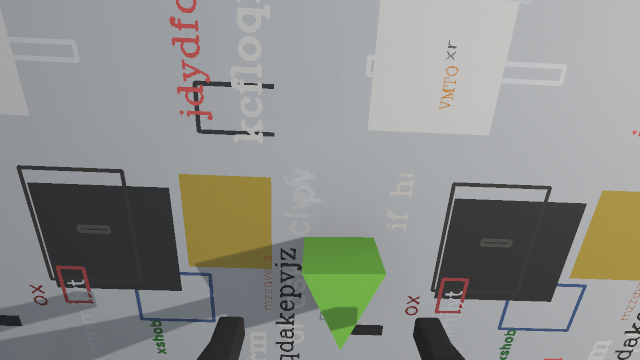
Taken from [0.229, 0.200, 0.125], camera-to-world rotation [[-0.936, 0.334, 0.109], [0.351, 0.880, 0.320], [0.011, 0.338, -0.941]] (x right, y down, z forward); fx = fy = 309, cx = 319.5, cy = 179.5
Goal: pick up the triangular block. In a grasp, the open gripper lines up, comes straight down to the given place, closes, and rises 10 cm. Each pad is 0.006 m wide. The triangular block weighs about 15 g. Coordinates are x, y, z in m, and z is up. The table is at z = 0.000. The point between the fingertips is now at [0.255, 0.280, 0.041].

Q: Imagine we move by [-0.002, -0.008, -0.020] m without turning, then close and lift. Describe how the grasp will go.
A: It's held firmly, and lifts cleanly.

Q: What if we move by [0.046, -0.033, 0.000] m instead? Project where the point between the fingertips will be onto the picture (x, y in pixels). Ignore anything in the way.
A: [164, 292]

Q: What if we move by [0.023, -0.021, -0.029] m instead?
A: [258, 252]
